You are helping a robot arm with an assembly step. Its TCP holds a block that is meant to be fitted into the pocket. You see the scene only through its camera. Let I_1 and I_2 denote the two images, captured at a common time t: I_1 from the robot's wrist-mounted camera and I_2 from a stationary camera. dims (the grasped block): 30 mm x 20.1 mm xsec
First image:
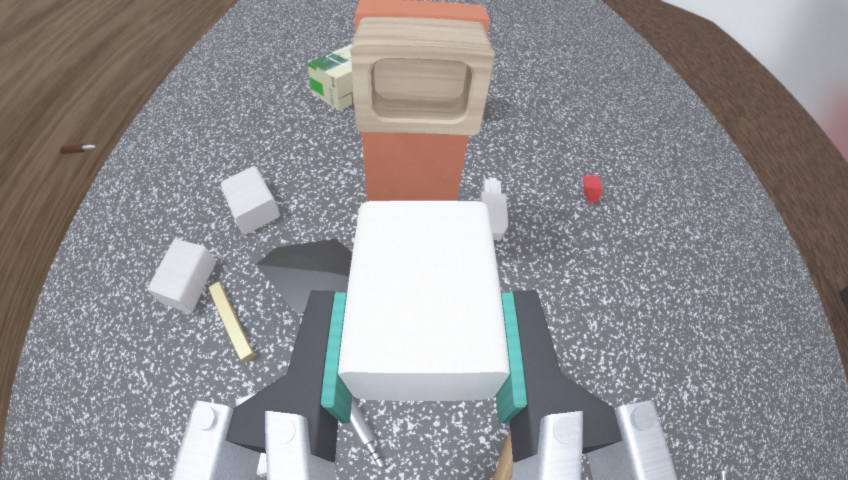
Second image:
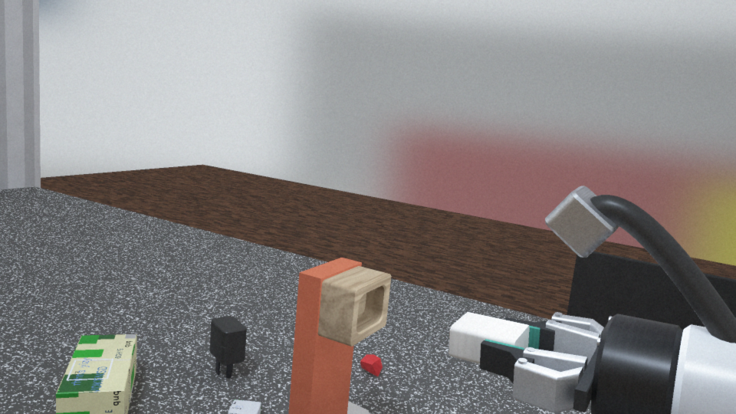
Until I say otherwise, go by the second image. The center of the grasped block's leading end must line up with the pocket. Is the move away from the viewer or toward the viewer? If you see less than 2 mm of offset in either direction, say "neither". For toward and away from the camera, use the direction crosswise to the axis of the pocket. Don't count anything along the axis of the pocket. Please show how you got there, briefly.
The second image: leading end at (458, 333), pocket at (372, 309)
The first image: leading end at (424, 229), pocket at (420, 92)
Let g be the gap along the axis, d the offset away from the second image's camera, and s the offset downward in the second image
s ≈ -0.7 mm
In the second image it looks 56.0 mm out along the axis: 0.9 g + 0.43 d = 56.0
In the first image it looks 0.0 mm across the axis (right is positive): 0.89 d - 0.46 s = 0.0
Solving: g = 62.4 mm, d = -0.4 mm
So: neither
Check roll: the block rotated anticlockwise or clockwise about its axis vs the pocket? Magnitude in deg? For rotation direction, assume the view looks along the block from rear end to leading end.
anticlockwise, 3°
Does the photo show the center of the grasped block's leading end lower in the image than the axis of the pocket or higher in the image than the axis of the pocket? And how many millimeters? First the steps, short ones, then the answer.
Leading end at (458, 333), pocket at (372, 309)
Gap along the axis ≈ 62.2 mm
Pushed straight in, it lands at (372, 307)
Its miss has a component of 1.1 px toward the top of the picture
Scale that way ≈ 1.51 px/mm
Offset = 1.1 / 1.51 = 0.7 mm
So: higher, 0.7 mm
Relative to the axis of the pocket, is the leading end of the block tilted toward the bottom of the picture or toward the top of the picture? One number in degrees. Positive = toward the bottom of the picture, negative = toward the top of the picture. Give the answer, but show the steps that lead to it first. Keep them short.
Leading end at (458, 333)
10 mm back along its center line: (474, 337)
If it were straight, that would be at (474, 338)
The difference has a component of 0.9 px toward the top of the picture
At about 1.65 px/mm, that's 0.9 / 1.65 = 0.5 mm
Its rear end leans asin(0.5 / 10) = 3° that way, so its leading end points toward the bottom of the picture
So: 3
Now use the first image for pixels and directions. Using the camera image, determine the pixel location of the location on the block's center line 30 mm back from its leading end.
(424, 344)
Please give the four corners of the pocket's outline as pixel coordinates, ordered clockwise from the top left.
(370, 60), (474, 64), (465, 122), (372, 119)
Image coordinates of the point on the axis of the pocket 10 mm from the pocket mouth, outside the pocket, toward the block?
(421, 107)
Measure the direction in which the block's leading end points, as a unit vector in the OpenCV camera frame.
[0.00, -0.78, 0.63]
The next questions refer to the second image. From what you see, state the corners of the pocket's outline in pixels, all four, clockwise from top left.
(360, 297), (386, 284), (382, 319), (356, 335)
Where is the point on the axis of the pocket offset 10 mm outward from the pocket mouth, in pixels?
(385, 312)
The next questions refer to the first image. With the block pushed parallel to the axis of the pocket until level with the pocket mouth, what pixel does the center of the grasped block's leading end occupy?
(420, 90)
